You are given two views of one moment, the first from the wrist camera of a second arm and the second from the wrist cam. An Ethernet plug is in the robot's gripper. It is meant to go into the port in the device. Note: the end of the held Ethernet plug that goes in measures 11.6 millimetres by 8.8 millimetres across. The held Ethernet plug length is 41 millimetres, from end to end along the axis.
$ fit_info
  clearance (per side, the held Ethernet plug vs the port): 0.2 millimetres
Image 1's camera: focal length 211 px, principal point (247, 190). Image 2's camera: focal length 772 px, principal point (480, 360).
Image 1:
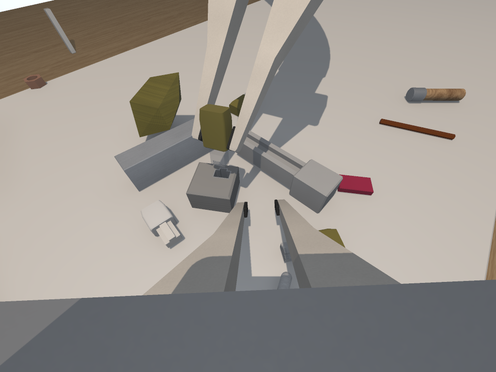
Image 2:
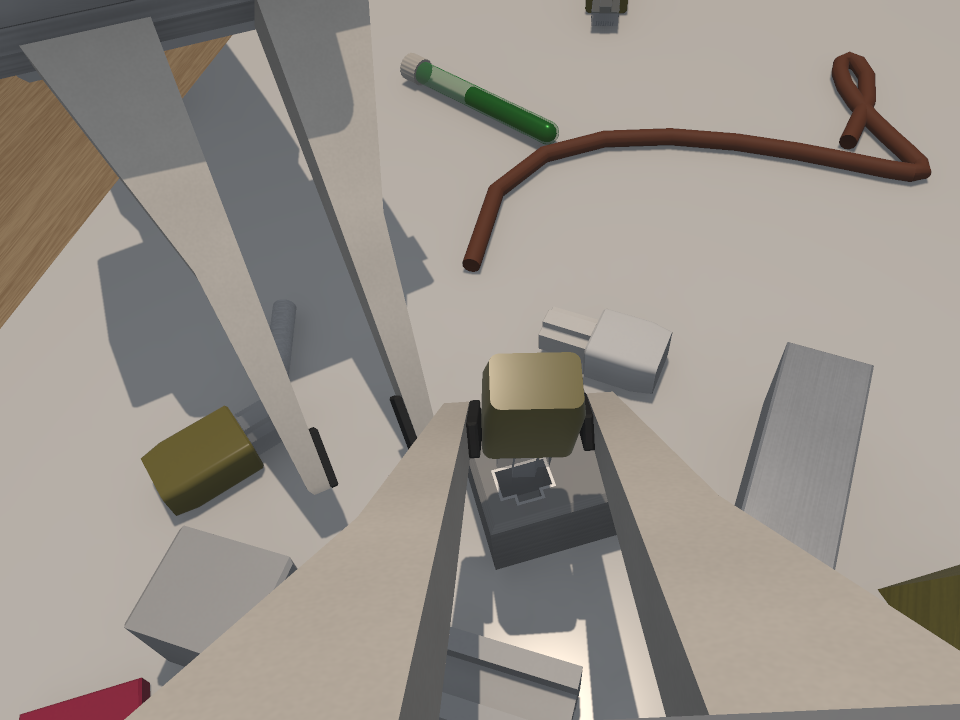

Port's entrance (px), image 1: (222, 174)
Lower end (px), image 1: (220, 163)
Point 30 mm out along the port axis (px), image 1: (216, 145)
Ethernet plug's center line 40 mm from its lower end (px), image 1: (214, 109)
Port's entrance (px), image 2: (523, 478)
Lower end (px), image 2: (522, 453)
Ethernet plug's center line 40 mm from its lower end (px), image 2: (535, 382)
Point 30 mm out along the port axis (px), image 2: (519, 407)
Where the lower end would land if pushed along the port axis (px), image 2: (523, 478)
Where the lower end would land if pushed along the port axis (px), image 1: (222, 173)
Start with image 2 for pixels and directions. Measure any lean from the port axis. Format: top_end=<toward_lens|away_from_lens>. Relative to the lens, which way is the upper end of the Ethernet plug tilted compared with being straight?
top_end=toward_lens
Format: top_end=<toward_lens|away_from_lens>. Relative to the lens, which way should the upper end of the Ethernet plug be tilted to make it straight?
top_end=away_from_lens
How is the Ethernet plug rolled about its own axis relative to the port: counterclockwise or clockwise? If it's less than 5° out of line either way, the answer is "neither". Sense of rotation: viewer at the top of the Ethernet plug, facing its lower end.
Clockwise
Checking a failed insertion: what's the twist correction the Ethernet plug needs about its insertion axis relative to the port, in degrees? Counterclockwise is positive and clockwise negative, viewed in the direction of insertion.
14°
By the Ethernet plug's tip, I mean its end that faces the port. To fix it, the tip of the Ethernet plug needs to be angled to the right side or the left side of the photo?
It needs to be angled to the right side.
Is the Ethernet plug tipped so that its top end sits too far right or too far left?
right
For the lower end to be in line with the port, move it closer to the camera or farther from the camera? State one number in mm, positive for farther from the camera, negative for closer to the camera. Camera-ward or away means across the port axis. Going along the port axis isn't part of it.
0
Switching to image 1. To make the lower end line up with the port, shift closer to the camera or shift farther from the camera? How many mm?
0 mm
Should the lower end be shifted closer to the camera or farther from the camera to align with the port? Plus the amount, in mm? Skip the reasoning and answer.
0 mm
